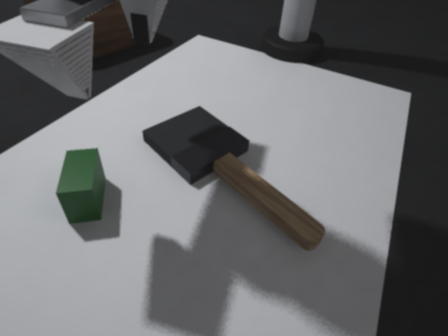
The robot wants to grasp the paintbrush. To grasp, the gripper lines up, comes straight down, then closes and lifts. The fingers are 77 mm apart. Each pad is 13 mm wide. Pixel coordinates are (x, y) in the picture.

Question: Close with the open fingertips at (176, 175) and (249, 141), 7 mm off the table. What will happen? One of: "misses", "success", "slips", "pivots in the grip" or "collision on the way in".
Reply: success
